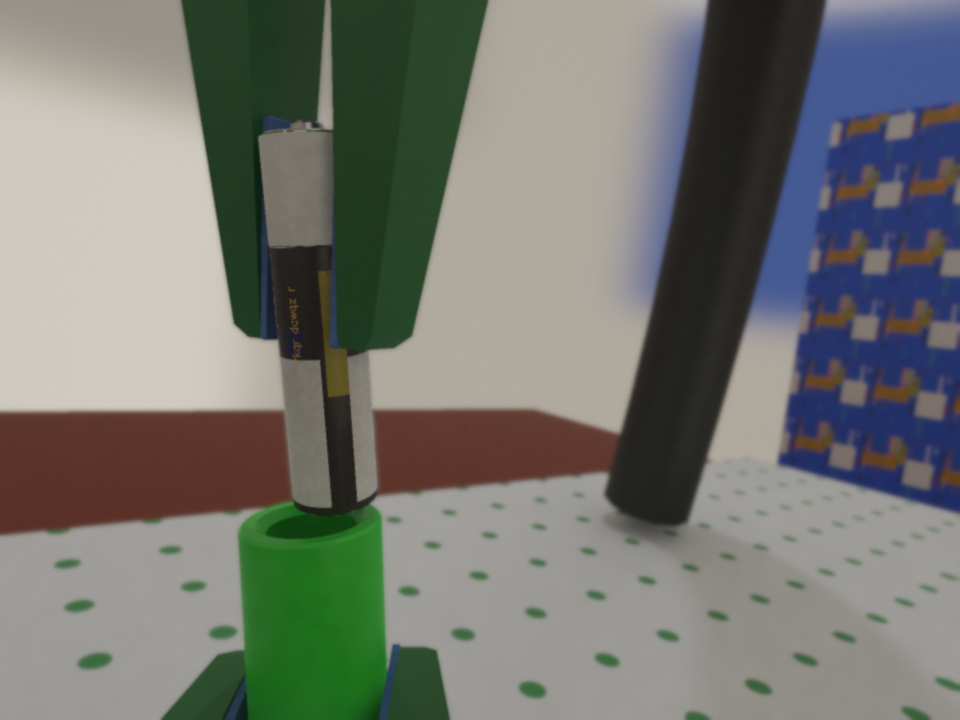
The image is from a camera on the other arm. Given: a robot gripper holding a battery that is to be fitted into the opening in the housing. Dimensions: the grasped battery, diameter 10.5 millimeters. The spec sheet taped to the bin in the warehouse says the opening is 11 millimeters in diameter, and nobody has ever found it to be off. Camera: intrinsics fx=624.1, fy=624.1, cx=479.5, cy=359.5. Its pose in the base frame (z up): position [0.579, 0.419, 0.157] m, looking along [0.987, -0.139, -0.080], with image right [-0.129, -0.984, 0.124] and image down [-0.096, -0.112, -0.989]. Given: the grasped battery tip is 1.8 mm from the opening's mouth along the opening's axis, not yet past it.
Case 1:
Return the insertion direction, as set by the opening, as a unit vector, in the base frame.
[0.00, -0.14, -0.99]

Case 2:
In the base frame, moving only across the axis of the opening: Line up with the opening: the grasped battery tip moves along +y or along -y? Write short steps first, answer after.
Move right ≈ -3.1 mm, along [0.13, -0.98, 0.14]
Move to the far side ≈ -1.2 mm, along [0.99, 0.13, -0.02]
y: -3.1 × -0.98 + -1.2 × 0.13 = 2.9 mm
=> +y

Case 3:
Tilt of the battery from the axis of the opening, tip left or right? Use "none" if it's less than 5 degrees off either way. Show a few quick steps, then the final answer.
Tip at (336, 499)
30 mm back along its center line: (317, 260)
If it were straight, that would be at (326, 260)
The difference has a component of 9.5 px left
At about 8.62 px/mm, that's 9.5 / 8.62 = 1.1 mm
Its back end leans asin(1.1 / 30) = 2° that way, so its tip points right
=> none

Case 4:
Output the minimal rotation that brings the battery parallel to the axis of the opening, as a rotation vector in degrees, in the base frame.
[1, 7, -1]

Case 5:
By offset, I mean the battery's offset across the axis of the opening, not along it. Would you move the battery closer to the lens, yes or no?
Yes

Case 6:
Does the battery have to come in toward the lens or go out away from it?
in

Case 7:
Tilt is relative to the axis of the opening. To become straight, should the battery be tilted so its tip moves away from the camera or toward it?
It should be tilted so its tip moves toward the camera.

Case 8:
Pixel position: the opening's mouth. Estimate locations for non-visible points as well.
(311, 518)

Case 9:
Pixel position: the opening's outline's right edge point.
(356, 514)

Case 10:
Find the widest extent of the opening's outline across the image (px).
92 px

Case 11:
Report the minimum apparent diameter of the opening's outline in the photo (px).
29 px

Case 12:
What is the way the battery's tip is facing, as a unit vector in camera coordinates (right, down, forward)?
[0.02, 0.98, 0.21]

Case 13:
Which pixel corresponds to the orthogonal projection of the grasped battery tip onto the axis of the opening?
(311, 504)
